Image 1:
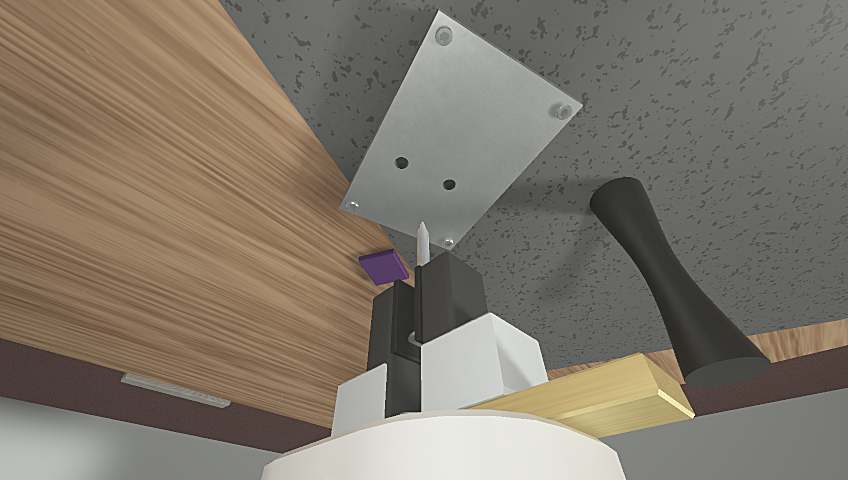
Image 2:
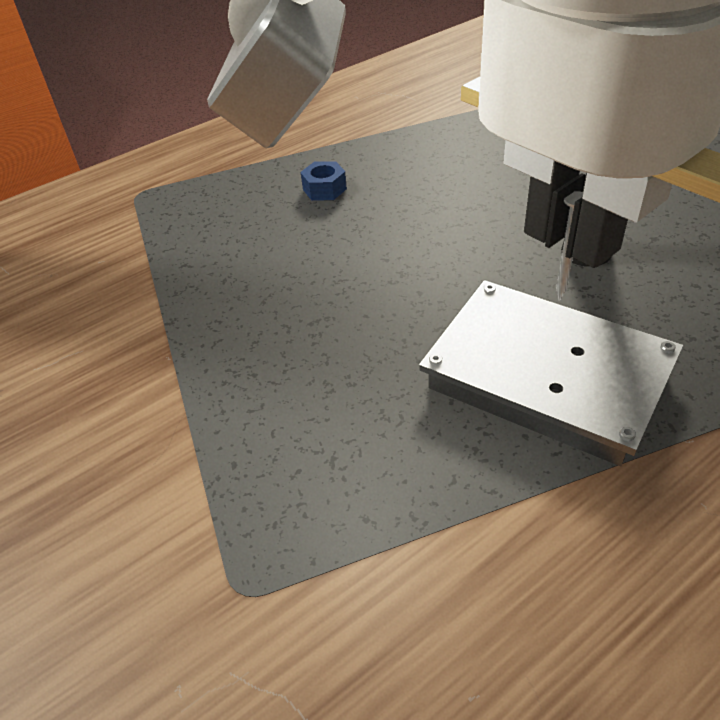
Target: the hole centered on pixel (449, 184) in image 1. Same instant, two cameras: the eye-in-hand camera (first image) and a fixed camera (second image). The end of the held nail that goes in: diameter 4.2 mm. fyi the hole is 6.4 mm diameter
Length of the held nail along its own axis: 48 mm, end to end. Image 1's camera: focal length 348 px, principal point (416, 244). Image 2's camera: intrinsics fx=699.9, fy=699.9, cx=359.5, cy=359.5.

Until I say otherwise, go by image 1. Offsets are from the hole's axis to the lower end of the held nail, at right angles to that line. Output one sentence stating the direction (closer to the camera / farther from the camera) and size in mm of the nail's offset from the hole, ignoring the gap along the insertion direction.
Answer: The nail is 17 mm closer to the camera.

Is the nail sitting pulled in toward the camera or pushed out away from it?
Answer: Pulled in toward the camera, 17 mm.

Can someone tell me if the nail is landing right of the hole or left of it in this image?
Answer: It's landing left of it.

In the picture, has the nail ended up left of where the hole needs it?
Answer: Yes

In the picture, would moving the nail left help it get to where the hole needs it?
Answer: No
